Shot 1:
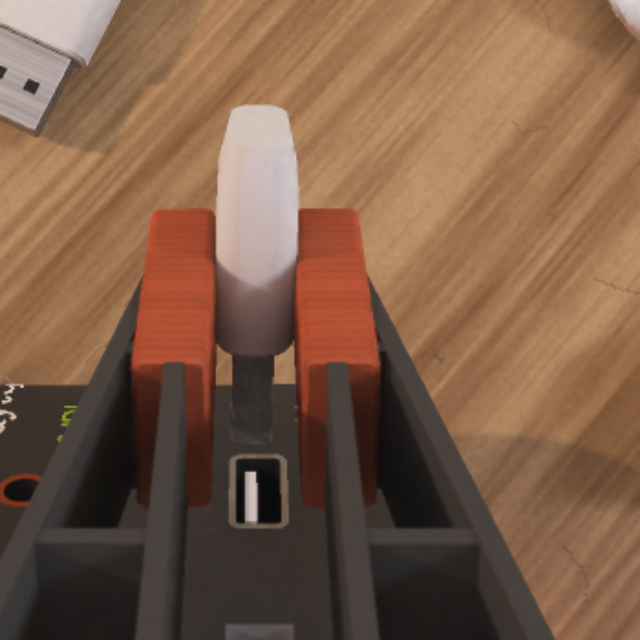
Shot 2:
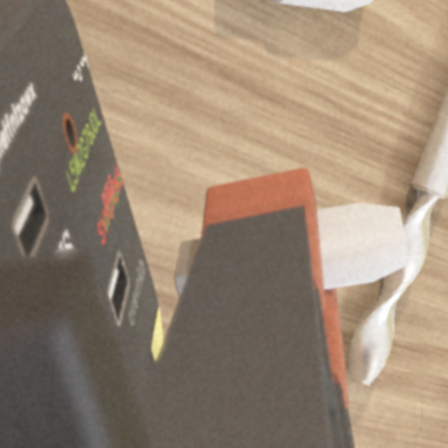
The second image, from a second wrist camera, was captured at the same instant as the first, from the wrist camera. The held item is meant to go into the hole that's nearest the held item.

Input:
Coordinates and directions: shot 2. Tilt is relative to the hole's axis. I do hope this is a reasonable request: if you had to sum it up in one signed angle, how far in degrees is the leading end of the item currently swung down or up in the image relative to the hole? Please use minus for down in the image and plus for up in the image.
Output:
+2°
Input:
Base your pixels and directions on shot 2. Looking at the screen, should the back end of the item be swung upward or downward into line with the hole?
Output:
upward
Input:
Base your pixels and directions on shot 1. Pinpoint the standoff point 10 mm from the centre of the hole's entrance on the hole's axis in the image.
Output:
(258, 417)
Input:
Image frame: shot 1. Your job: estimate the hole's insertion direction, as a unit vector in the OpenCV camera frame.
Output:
[0.01, 0.93, 0.38]
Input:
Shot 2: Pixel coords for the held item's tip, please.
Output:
(180, 270)
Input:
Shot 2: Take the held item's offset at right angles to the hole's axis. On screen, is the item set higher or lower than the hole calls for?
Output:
higher
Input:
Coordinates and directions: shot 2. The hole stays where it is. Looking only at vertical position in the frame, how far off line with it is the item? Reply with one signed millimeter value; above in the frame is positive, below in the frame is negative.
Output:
+0.8 mm
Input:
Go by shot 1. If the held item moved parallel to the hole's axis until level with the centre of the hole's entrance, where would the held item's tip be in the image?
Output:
(251, 489)
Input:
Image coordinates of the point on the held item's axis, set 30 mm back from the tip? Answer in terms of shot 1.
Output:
(257, 176)
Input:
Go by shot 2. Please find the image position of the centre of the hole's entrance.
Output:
(118, 287)
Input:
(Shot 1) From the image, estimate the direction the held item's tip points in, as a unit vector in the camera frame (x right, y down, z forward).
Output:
[-0.02, 0.92, 0.39]
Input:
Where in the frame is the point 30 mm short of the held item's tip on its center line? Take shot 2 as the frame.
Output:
(366, 241)
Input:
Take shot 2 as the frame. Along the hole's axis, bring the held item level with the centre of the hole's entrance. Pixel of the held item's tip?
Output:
(117, 282)
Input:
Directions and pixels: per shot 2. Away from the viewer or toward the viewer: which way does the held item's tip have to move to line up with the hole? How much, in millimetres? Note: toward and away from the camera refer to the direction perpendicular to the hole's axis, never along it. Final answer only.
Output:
Away, 0.2 mm
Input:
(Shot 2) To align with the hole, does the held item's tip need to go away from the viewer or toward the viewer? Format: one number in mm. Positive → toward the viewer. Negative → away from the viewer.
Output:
-0.2
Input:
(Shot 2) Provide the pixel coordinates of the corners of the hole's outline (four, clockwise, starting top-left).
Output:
(119, 254), (128, 281), (118, 322), (108, 294)
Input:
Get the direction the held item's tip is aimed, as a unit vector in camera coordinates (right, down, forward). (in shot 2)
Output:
[-0.98, 0.17, 0.11]
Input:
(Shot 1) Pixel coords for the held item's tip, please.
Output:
(251, 413)
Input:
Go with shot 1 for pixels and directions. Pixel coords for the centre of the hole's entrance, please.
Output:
(258, 490)
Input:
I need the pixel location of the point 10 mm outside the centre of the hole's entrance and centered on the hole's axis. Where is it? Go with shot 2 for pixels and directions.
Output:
(178, 275)
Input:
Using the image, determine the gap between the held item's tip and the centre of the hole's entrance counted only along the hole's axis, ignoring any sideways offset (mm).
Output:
10.4 mm
